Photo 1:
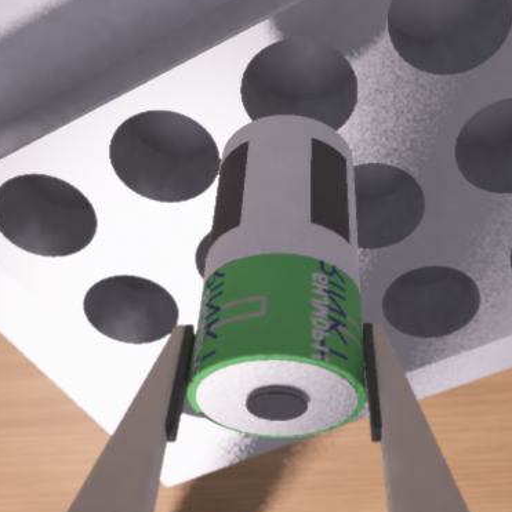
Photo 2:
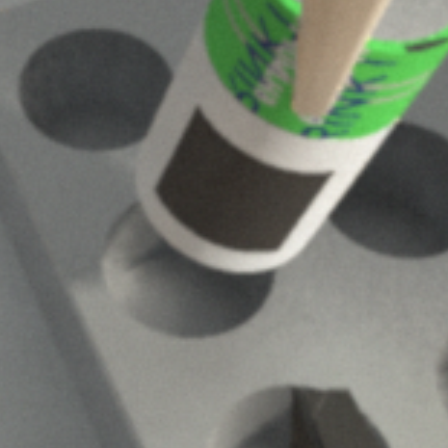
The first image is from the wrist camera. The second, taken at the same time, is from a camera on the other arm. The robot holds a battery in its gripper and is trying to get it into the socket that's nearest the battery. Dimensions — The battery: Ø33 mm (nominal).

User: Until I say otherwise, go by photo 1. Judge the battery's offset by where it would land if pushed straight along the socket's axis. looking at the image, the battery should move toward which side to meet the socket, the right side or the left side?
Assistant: the right side

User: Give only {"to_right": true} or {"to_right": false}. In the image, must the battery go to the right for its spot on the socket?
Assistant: {"to_right": true}

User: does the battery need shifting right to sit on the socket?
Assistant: yes

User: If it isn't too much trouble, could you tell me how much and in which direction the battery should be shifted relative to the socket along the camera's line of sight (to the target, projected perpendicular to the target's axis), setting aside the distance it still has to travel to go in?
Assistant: 4.7 mm toward the camera

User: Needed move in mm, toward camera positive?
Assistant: 4.7 mm

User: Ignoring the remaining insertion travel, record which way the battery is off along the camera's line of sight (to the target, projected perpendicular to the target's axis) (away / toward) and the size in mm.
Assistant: Away, 4.7 mm

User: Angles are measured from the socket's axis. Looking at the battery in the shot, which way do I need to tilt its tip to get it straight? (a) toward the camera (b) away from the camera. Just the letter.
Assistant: b
